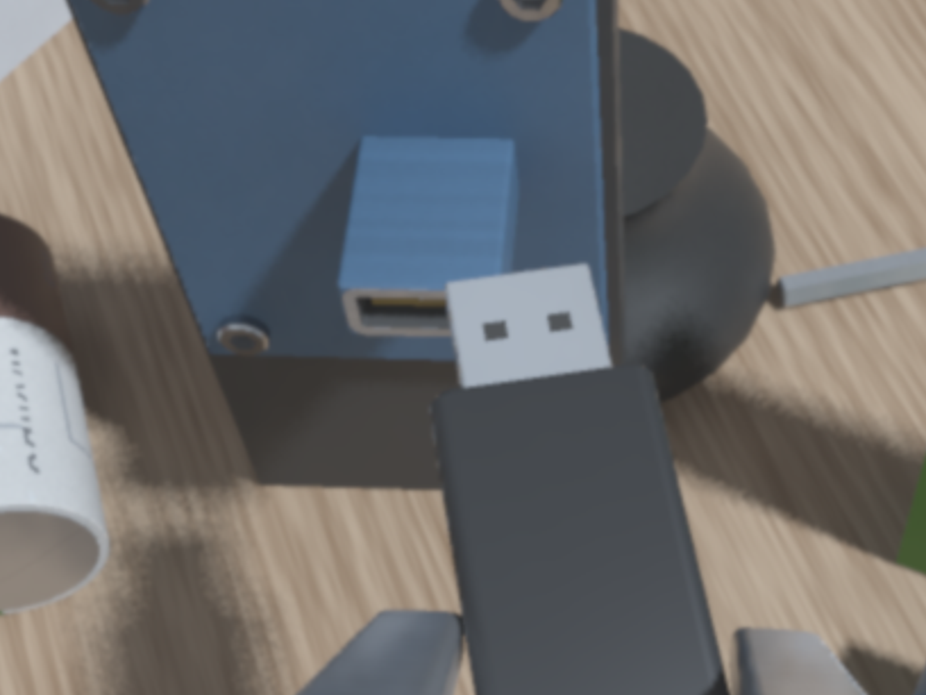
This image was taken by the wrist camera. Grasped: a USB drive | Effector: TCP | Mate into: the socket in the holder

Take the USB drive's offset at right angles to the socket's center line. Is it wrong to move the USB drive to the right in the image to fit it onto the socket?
Yes
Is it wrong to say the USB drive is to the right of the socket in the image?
No
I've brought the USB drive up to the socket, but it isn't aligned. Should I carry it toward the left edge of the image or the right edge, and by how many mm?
The left edge, 8.2 mm
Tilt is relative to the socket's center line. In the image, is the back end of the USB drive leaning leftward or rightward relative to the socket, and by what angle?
Rightward, 13°
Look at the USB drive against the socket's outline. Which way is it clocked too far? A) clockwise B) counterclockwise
A
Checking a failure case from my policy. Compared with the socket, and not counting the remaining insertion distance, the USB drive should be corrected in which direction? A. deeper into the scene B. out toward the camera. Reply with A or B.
A
